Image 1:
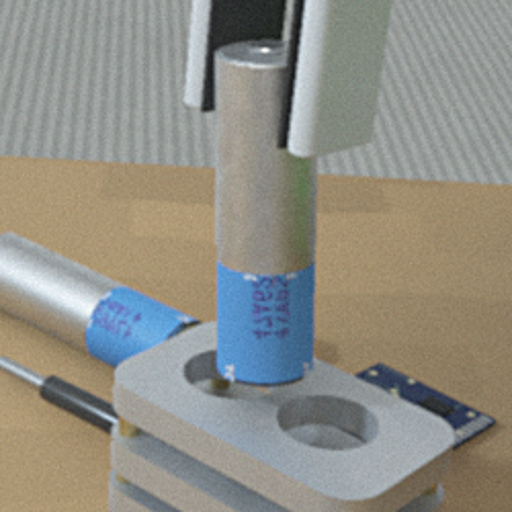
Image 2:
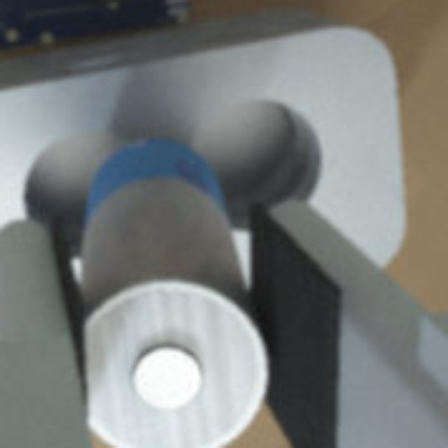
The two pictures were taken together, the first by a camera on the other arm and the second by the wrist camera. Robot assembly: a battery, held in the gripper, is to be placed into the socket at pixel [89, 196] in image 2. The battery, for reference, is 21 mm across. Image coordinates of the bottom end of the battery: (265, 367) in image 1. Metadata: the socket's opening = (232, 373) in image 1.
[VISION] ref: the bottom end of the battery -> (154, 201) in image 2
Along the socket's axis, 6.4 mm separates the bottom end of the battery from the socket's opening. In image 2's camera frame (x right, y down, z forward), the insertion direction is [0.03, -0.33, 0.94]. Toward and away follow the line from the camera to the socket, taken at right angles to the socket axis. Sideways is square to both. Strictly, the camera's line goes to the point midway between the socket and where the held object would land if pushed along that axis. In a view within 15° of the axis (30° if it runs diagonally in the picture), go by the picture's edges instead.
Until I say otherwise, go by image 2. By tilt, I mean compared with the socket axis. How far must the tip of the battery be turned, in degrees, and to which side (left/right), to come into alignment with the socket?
6 degrees, left
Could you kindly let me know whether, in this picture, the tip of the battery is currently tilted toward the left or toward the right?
The tip is tilted toward the right.
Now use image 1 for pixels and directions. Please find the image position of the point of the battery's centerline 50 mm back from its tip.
(266, 147)
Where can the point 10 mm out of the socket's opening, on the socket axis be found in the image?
(236, 334)
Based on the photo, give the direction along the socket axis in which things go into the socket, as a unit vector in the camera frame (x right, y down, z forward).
[-0.08, 0.87, 0.49]
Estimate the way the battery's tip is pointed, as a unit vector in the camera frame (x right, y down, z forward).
[0.00, 0.91, 0.42]
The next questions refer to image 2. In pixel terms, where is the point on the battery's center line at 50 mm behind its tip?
(162, 309)
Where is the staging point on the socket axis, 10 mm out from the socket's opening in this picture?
(95, 212)
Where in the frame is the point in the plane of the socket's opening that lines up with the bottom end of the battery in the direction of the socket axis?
(148, 192)
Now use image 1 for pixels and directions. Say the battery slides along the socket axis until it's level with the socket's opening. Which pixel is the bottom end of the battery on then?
(262, 392)
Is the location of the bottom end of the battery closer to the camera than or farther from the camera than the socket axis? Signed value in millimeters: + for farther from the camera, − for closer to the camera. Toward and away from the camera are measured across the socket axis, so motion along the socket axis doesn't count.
-6.7
